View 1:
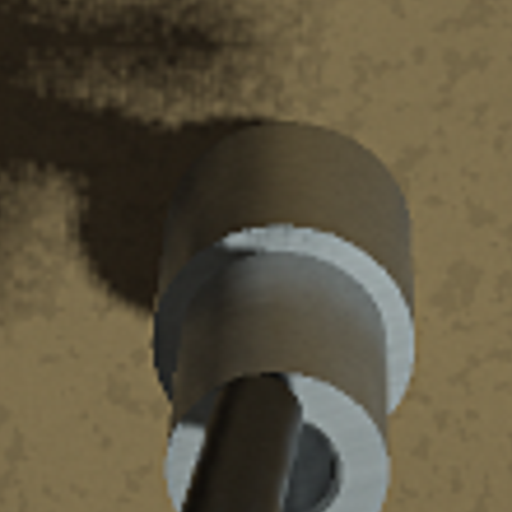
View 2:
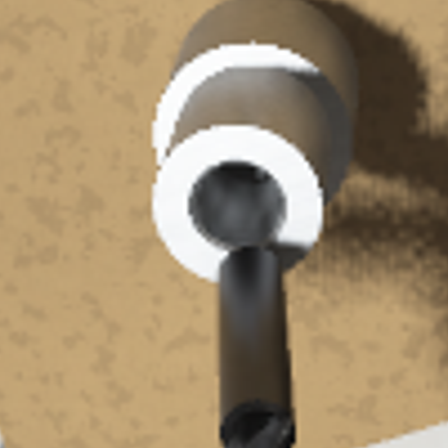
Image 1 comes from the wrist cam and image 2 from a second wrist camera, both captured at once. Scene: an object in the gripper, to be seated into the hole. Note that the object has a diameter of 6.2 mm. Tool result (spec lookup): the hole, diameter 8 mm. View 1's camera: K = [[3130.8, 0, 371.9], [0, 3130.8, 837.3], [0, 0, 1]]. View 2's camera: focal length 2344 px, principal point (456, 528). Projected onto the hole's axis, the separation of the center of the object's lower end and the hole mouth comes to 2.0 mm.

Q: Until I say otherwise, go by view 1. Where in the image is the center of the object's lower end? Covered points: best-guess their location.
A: (259, 411)

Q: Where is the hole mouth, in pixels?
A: (277, 472)

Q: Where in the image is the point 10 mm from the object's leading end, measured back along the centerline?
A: (240, 479)

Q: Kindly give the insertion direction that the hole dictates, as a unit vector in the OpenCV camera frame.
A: [0.00, -0.59, 0.81]

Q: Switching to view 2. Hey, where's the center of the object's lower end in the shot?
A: (250, 274)

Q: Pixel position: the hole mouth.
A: (237, 206)

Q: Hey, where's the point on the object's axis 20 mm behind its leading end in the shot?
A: (255, 371)

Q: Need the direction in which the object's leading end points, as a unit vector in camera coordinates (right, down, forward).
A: [-0.10, -0.50, 0.86]

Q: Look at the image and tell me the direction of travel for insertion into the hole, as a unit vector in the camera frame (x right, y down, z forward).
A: [0.00, -0.47, 0.88]

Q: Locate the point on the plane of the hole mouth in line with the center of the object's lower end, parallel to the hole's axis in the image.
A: (252, 266)

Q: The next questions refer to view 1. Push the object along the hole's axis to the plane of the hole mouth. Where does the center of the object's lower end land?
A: (260, 397)

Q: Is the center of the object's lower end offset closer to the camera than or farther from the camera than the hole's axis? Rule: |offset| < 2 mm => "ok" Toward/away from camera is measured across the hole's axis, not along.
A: Closer

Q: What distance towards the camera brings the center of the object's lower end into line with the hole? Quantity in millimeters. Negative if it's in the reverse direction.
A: -5.8

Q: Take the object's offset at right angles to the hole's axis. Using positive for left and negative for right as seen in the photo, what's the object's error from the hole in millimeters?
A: +1.5 mm

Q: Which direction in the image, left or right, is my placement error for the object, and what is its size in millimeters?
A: Left, 1.5 mm

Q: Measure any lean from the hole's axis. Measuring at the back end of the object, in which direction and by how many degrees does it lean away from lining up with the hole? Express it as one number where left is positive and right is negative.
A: +6°

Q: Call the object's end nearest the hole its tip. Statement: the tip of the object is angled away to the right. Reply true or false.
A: true
